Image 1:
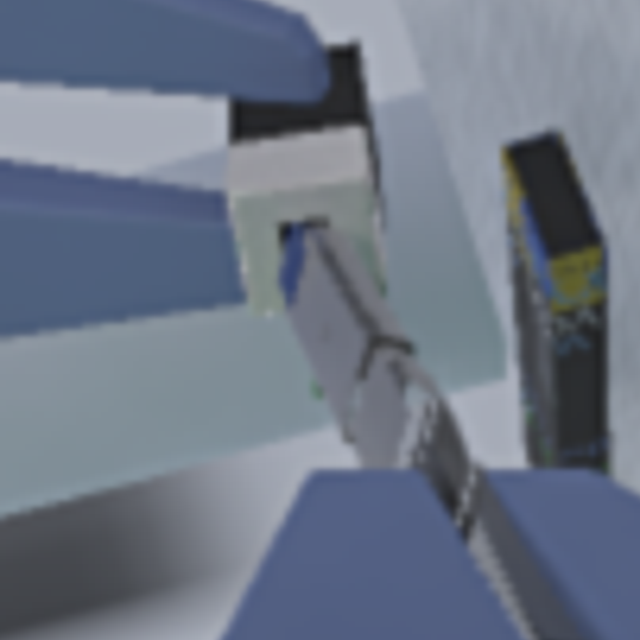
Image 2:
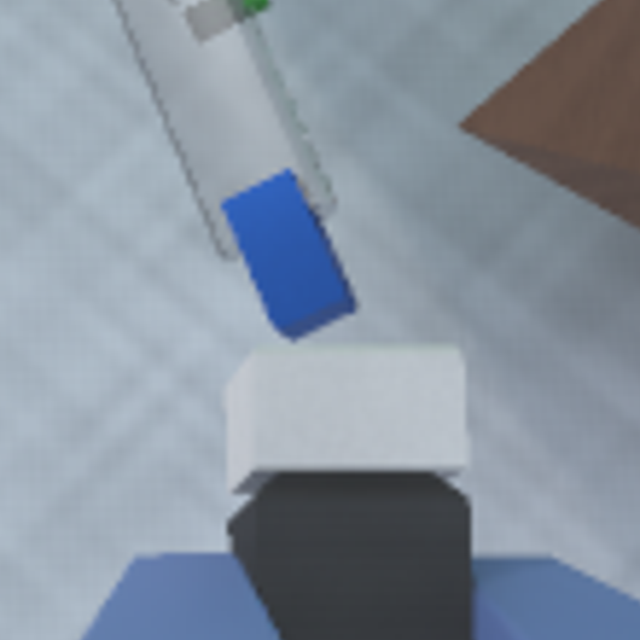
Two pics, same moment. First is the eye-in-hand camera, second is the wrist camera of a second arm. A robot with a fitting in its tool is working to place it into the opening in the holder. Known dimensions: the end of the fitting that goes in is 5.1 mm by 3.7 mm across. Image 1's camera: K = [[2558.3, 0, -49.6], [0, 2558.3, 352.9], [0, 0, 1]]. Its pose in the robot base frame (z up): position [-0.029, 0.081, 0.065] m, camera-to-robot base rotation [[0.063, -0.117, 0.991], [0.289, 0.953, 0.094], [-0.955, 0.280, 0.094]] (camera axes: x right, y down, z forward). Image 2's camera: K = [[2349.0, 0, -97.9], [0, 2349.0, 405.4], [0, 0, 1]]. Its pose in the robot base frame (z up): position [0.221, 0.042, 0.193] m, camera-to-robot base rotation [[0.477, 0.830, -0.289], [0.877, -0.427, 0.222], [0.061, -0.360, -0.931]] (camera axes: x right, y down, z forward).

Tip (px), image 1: (305, 255)
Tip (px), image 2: (317, 320)
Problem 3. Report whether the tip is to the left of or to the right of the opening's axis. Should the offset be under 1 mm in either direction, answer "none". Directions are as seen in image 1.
none
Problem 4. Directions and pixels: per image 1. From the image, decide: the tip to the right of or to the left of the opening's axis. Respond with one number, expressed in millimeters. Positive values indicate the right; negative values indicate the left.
0
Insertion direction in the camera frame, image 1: [0.10, -0.59, 0.80]
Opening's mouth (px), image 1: (307, 249)
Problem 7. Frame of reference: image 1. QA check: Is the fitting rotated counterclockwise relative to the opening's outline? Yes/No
No
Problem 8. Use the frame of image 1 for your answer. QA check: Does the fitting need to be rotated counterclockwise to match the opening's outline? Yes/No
Yes
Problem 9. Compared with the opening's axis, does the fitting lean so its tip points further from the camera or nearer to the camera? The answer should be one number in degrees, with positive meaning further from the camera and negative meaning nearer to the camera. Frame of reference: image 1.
+20
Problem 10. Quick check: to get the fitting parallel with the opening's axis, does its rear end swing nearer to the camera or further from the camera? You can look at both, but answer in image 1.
Further
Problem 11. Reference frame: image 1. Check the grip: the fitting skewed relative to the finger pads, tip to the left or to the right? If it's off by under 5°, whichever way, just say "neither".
neither
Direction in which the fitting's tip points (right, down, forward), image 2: [0.32, 0.89, -0.33]
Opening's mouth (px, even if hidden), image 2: (339, 364)
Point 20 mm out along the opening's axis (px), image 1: (310, 392)
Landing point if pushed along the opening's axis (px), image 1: (304, 236)
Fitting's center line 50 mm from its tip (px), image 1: (405, 443)
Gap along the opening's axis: 3 mm
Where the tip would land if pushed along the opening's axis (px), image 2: (319, 364)
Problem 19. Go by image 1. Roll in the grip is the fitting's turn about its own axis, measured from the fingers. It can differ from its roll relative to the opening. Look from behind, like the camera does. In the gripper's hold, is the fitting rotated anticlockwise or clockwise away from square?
It's rotated clockwise by 13 degrees.
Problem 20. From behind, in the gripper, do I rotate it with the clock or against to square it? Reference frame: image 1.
against
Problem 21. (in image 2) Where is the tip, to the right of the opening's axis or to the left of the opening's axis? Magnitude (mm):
Left, 1 mm
